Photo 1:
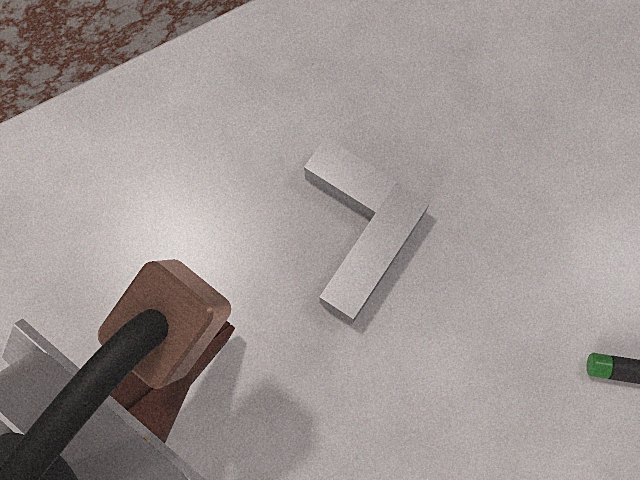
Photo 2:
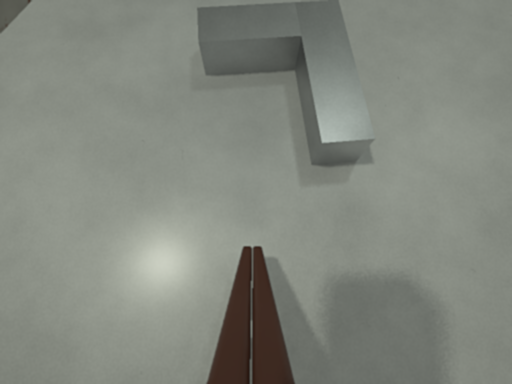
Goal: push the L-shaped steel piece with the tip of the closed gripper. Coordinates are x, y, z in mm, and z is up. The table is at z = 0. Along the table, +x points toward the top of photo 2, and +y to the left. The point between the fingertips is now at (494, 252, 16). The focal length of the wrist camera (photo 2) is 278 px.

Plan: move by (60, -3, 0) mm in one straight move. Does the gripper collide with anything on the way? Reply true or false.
false

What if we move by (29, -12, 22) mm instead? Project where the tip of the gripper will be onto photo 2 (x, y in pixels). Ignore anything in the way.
(289, 160)

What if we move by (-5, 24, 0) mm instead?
(183, 272)
